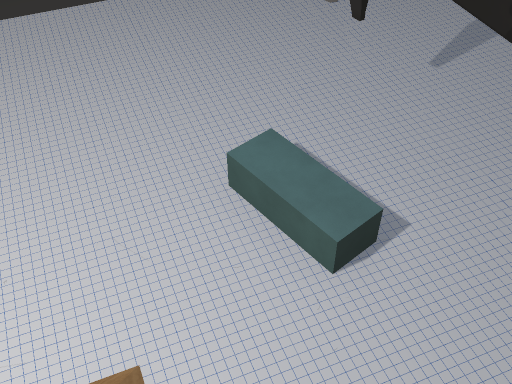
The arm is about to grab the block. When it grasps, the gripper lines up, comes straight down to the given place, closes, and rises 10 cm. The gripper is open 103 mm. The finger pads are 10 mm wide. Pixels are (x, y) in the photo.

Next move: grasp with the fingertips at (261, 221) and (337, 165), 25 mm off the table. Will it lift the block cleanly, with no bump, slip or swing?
Yes.
